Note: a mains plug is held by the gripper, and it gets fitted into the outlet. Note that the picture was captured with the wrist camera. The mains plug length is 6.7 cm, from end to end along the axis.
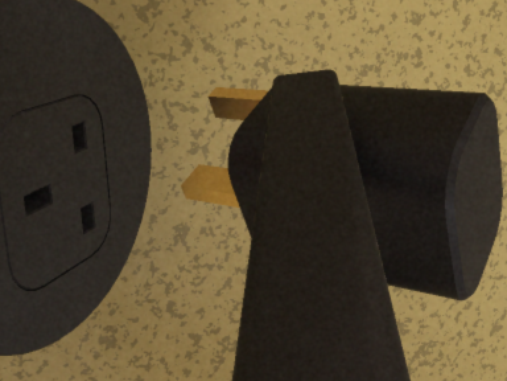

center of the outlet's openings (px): (59, 189)
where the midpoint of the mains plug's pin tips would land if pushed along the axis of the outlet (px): (92, 149)
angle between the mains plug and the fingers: 62.3 degrees
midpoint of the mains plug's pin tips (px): (207, 161)

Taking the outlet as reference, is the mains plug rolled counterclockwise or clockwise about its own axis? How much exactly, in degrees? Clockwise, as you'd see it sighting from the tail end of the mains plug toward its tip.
counterclockwise, 23.0 degrees

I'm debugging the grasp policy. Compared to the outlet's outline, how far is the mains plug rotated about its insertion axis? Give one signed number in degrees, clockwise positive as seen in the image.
-23.0°

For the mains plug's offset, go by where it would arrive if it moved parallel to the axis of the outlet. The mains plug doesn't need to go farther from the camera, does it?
No, it doesn't.

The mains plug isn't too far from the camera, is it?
Yes, it is.

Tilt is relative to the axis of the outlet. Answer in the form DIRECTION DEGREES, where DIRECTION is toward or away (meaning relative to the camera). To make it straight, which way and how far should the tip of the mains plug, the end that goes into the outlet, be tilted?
toward 8.4
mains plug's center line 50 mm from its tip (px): (401, 187)

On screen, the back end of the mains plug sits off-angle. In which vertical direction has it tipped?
Down
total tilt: 8.6 degrees
